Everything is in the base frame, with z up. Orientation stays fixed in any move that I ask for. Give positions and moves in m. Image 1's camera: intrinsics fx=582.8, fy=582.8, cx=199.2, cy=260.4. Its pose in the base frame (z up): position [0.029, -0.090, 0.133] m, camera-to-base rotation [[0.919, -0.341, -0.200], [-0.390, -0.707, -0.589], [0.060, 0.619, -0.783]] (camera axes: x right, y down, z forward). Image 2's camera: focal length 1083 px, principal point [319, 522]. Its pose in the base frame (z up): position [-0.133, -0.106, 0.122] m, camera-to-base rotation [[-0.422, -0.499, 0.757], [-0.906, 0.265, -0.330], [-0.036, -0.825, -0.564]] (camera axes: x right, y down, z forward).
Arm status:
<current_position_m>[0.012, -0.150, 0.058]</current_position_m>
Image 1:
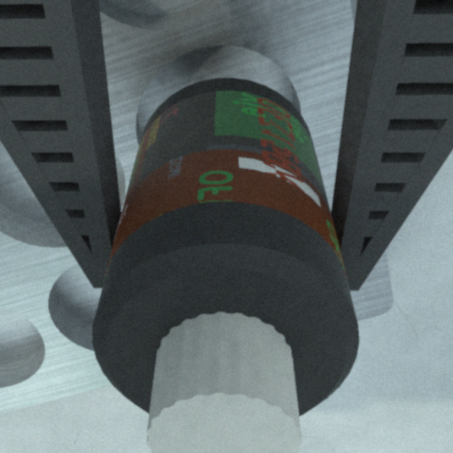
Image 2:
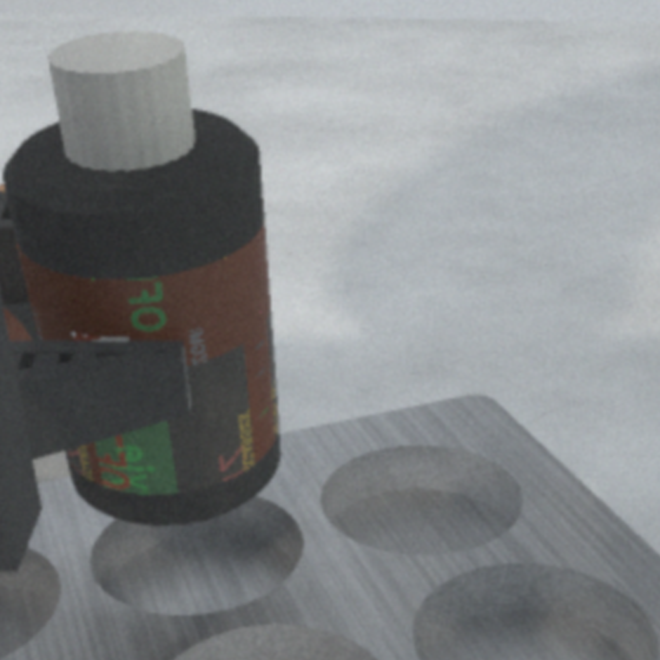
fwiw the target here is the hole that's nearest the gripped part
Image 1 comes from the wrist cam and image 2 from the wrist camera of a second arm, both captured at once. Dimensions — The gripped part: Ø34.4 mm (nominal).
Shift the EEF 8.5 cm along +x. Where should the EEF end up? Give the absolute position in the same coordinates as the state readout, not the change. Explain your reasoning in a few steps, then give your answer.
Now at [0.012, -0.150, 0.058]
Move by [0.085, 0.000, 0.000]
x: 0.012 + 0.085 = 0.097
y: -0.150 + 0.000 = -0.150
z: 0.058 + 0.000 = 0.058
Answer: [0.097, -0.150, 0.058]
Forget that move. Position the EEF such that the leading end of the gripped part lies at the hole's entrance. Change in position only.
[-0.001, -0.002, -0.016]
